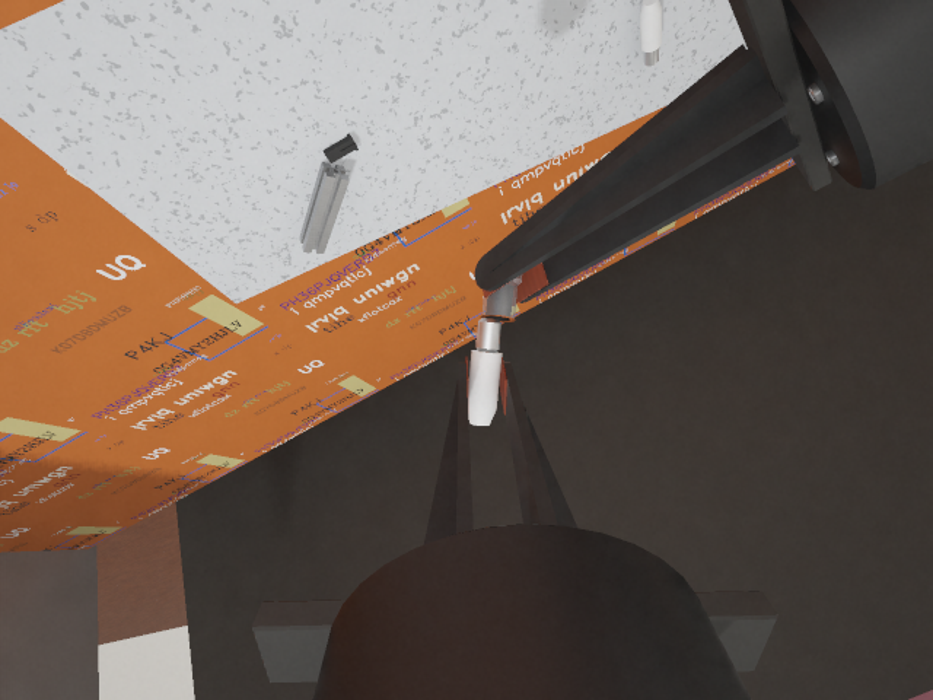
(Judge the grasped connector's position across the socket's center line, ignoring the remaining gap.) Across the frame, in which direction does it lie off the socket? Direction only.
left
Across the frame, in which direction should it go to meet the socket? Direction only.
right
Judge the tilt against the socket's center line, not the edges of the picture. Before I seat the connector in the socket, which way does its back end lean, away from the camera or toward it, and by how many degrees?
Away from the camera, by 10 degrees.
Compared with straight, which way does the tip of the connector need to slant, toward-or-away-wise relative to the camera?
Away from the camera
